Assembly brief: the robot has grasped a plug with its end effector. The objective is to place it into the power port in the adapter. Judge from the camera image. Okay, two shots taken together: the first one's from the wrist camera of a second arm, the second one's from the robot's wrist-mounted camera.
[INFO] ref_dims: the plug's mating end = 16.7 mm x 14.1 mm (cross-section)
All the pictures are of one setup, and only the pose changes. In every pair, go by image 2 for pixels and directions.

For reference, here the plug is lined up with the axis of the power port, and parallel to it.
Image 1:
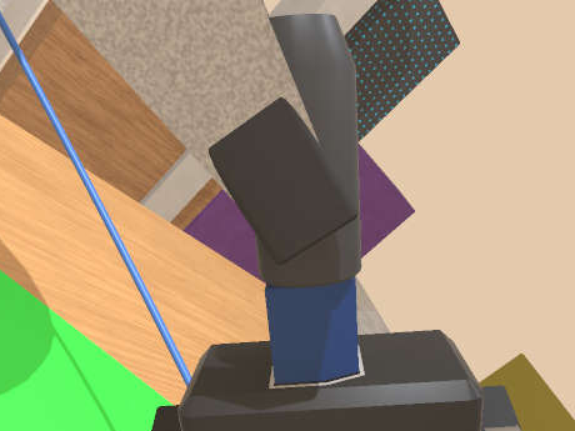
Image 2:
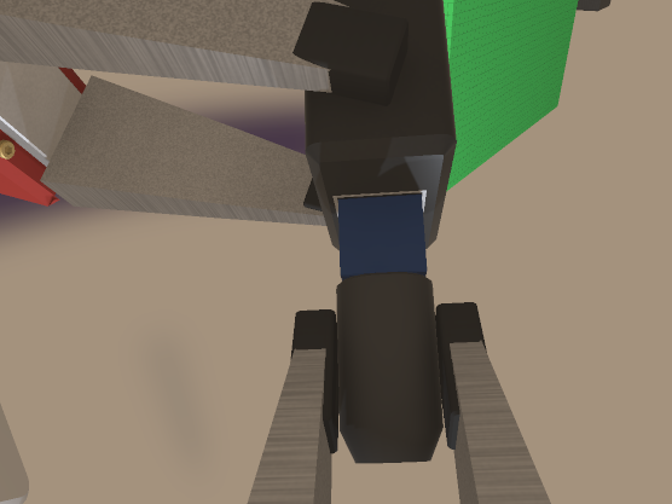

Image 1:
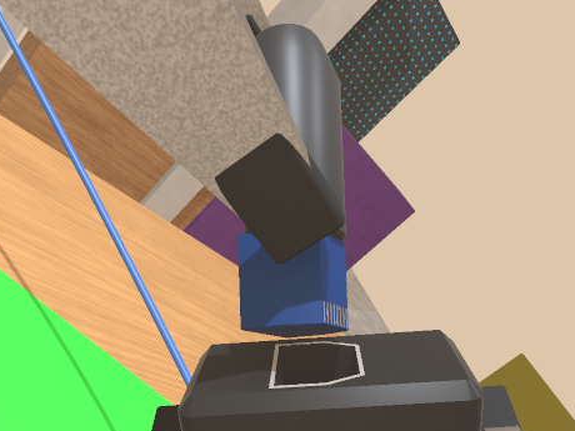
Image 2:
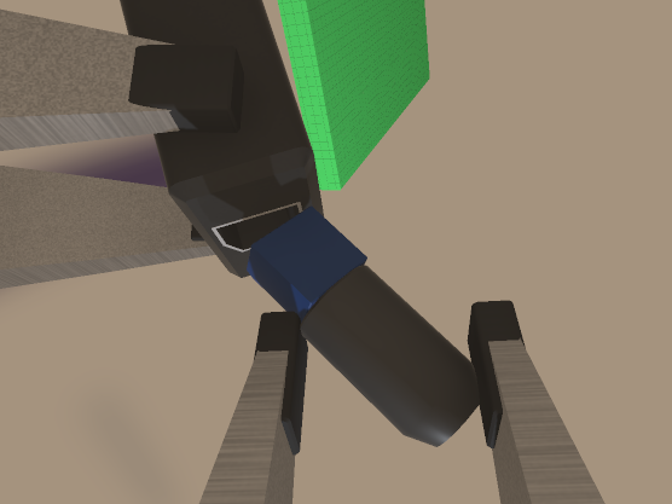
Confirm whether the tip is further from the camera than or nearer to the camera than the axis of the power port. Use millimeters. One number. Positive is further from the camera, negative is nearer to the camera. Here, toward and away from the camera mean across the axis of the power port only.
-3
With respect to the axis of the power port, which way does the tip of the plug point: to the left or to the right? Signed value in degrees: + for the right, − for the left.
-28.0
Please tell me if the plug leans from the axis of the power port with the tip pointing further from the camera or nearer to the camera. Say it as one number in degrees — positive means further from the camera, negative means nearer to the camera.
0.0
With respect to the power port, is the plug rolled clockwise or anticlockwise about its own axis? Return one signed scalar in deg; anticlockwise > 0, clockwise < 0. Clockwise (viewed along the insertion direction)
-23.4
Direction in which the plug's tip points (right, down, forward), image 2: [-0.72, -0.68, 0.16]
